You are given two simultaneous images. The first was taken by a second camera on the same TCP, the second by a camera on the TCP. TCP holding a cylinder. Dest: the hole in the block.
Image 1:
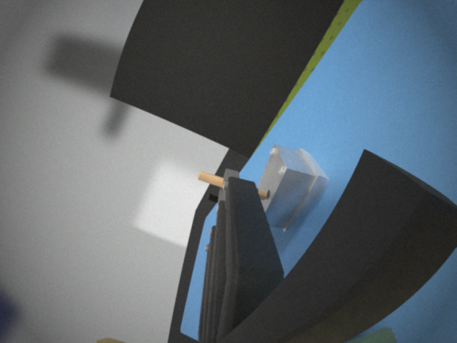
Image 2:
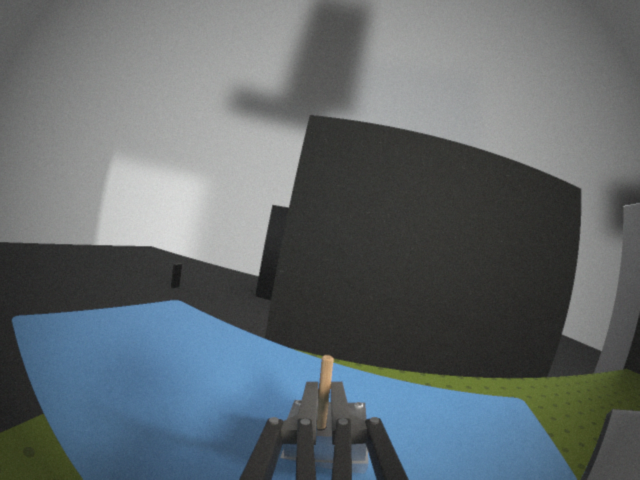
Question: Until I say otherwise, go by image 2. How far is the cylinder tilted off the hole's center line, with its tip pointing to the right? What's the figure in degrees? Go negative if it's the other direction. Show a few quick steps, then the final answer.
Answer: Tip at [320, 426]
50 mm back along its center line: [326, 365]
If it were straight, that would be at [319, 365]
The difference has a component of 7.2 px to the right
At about 1.63 px/mm, that's 7.2 / 1.63 = 4.4 mm
Its tail end leans asin(4.4 / 50) = 5° that way, so its tip points to the left
So: -5
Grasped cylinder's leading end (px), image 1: [265, 196]
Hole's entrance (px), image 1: [268, 195]
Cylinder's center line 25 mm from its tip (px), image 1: [236, 187]
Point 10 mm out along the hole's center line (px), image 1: [256, 192]
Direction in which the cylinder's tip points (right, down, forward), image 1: [0.94, 0.31, 0.13]
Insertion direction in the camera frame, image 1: [0.97, 0.23, 0.11]
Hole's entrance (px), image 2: [320, 426]
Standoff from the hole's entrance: 2.7 mm
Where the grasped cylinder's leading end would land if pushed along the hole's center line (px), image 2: [320, 429]
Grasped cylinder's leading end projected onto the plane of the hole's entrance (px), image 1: [268, 197]
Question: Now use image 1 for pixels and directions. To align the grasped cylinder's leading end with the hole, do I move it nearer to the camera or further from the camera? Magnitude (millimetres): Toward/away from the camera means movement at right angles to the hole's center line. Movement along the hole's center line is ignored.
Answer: 2.9 mm further
